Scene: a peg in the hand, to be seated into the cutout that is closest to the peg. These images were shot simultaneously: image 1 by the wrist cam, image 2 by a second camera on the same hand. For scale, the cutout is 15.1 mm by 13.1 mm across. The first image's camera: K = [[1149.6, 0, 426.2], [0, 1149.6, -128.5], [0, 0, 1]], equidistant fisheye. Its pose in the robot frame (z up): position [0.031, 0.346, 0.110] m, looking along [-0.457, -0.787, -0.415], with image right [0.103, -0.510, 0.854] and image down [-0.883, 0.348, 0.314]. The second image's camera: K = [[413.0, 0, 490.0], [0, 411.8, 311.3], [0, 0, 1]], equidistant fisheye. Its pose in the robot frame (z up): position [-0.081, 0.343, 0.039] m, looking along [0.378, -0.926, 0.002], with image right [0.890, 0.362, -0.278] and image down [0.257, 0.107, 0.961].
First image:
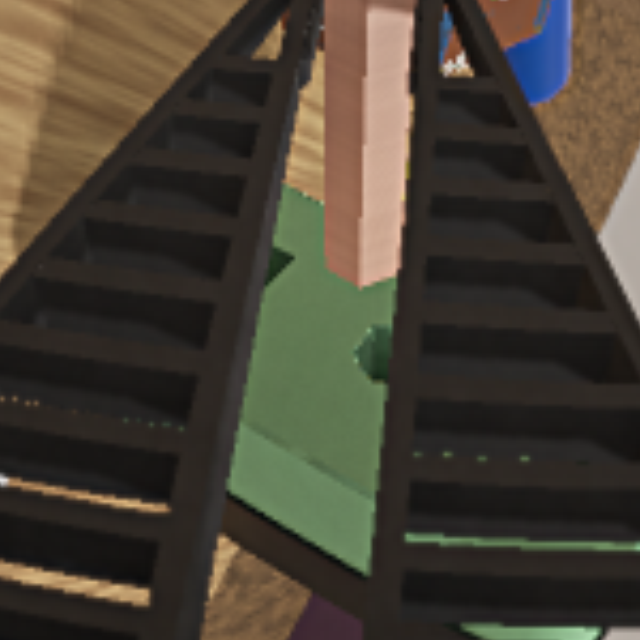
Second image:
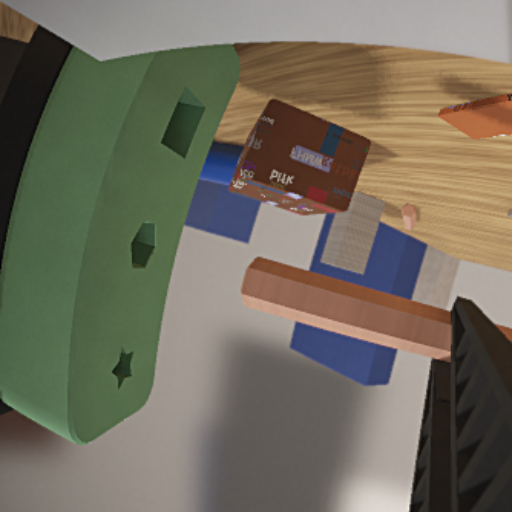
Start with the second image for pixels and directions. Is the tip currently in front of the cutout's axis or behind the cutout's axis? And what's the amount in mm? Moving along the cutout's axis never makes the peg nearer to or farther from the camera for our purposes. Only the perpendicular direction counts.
in front, 11.3 mm

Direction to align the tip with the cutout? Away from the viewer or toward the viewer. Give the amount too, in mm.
away, 11.3 mm
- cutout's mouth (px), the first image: (393, 353)
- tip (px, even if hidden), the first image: (363, 258)
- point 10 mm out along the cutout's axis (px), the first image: (395, 323)
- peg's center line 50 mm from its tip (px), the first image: (371, 13)
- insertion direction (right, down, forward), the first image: [-0.06, 0.85, 0.53]
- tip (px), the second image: (248, 280)
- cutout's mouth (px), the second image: (144, 245)
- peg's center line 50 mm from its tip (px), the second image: (433, 332)
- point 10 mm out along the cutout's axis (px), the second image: (169, 253)
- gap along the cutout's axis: 40.9 mm
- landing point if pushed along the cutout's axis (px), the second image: (125, 242)
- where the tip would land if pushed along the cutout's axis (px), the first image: (359, 394)

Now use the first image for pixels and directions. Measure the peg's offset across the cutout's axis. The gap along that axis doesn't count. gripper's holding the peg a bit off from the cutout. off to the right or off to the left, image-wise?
to the left

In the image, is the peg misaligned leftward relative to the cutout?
Yes
